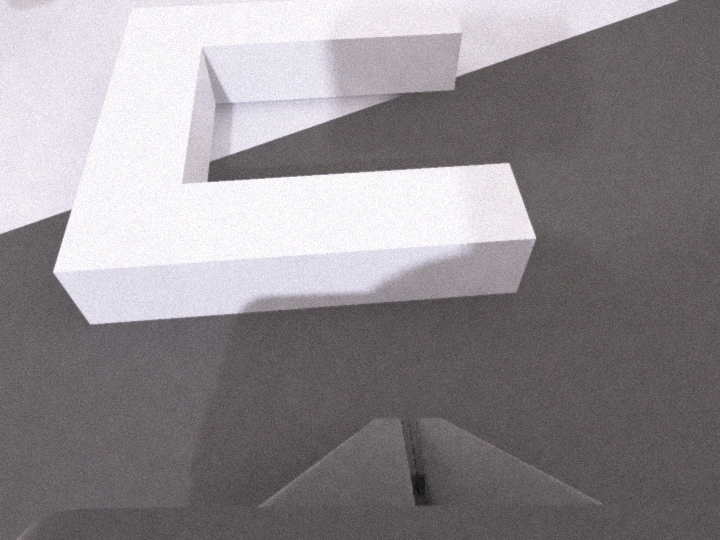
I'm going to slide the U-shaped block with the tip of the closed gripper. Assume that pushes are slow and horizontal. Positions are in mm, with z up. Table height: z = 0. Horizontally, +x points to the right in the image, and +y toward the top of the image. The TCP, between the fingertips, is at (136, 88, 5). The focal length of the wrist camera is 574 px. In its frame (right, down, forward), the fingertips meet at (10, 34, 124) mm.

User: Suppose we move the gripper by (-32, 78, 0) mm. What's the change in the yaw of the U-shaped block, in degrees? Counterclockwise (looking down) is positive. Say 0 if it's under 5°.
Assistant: 0

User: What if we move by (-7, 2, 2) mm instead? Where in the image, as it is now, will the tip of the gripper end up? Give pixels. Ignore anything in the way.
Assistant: (375, 412)
